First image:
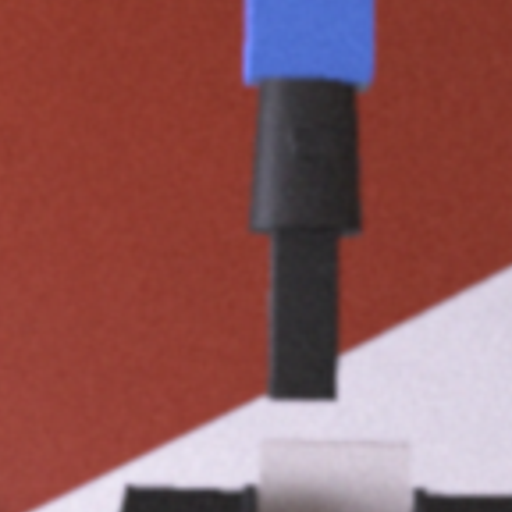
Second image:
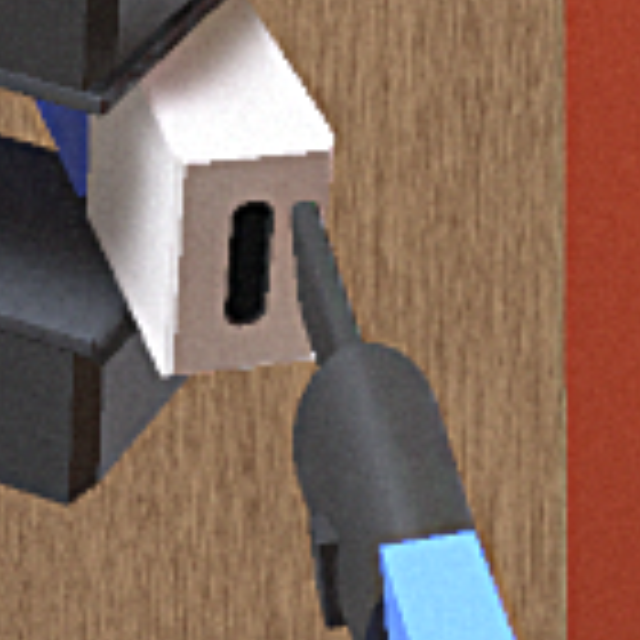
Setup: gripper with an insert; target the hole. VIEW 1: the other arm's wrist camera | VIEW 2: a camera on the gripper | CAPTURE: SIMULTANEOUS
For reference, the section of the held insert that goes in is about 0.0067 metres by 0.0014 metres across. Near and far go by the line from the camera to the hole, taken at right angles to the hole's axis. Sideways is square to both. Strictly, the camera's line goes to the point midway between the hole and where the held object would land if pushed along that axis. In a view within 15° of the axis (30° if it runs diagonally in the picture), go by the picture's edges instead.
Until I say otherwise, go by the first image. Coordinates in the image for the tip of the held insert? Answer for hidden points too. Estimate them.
(302,401)
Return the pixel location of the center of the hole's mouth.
(335,447)
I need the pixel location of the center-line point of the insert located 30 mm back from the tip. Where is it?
(308,91)
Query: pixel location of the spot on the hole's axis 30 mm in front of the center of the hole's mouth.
(343,142)
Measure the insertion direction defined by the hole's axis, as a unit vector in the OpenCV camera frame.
[-0.02, 0.93, -0.37]
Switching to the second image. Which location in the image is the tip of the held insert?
(307,255)
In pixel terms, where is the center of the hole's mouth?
(249,264)
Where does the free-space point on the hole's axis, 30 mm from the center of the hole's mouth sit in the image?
(448,634)
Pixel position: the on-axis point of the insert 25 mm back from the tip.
(407,567)
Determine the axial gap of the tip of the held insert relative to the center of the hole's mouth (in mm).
5 mm
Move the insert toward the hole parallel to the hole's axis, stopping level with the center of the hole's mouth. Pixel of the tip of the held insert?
(280,208)
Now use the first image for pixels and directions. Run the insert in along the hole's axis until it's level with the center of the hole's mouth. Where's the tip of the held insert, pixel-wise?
(301,449)
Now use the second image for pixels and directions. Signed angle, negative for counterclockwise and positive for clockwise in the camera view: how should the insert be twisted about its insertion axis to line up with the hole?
9°
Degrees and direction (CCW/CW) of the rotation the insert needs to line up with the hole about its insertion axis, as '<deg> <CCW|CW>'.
9 CW
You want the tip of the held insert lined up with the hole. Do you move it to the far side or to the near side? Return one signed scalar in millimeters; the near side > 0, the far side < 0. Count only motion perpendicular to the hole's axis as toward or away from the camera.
-2
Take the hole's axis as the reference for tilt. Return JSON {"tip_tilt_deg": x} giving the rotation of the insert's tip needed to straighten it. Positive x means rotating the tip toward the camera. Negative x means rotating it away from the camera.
{"tip_tilt_deg": 4}
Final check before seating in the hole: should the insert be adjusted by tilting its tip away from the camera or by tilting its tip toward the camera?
It should be adjusted by tilting its tip 4° toward the camera.
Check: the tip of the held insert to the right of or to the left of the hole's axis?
Right
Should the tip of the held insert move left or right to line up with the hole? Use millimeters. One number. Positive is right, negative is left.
-3
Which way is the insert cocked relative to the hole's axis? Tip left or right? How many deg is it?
Right, 7°
